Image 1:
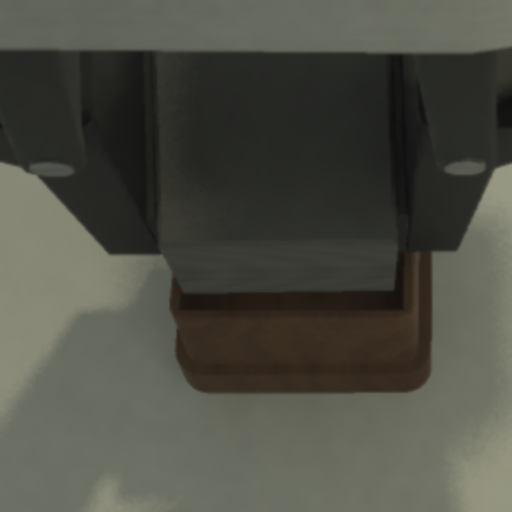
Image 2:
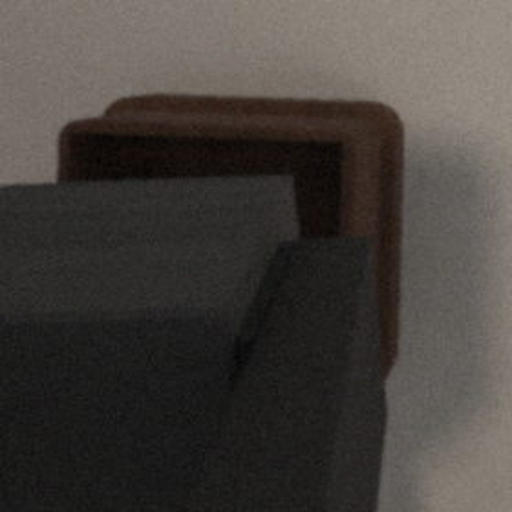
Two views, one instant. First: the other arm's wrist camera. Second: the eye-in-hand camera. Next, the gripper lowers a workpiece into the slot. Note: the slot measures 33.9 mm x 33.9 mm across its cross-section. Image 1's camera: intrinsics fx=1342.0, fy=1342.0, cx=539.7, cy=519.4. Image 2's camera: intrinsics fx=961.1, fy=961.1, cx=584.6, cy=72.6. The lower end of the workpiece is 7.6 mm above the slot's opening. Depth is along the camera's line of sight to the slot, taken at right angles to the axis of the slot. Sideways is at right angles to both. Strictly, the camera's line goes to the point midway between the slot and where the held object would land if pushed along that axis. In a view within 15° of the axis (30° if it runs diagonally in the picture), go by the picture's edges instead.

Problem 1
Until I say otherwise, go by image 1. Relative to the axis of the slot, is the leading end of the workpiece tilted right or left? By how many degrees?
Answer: left, 1 deg
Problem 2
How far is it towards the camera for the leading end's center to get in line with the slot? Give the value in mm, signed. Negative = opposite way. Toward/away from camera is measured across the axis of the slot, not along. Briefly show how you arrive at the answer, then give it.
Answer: Image 1: leading end at (286, 191), slot at (296, 215)
Image 2: leading end at (172, 297), slot at (202, 273)
Let g be the gap along the axis, d the offset away from image 1's camera, and s the offset to the right in image 1
s ≈ -0.6 mm
In image 1 it looks 3.7 mm out along the axis: 0.57 g + 0.82 d = 3.7
In image 2 it looks 4.1 mm out along the axis: 0.44 g - 0.32 d - 0.84 s = 4.1
Solving: g = 7.6 mm, d = -0.8 mm
=> -0.8
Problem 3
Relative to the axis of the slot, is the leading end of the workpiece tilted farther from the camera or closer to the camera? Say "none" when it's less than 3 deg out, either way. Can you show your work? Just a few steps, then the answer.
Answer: If it were straight, the workpiece would be seen about 36° from end-on
It's seen about 18° from end-on
Its back end leans 36 - 18 = 18° closer to the camera, so its leading end points farther from the camera
=> farther
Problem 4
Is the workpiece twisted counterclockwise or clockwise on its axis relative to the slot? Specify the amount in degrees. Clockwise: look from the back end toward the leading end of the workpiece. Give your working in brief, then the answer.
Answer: Across its leading end, its midline runs from (185, 192) to (385, 191)
Matched to the slot, that would run from (185, 187) to (385, 195)
So it's rolled about 3° counterclockwise
=> counterclockwise, 3 deg
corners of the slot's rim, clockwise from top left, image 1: (194, 125), (406, 127), (403, 310), (178, 310)
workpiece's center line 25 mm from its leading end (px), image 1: (276, 133)
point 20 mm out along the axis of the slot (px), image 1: (278, 134)
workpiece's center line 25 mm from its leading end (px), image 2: (80, 450)
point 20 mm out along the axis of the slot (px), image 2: (124, 321)
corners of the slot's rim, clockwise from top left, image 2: (68, 132), (342, 142), (336, 413), (65, 403)
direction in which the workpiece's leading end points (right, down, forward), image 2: [-0.06, -0.34, 0.94]
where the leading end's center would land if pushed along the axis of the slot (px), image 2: (199, 280)
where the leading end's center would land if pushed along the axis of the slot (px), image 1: (293, 220)
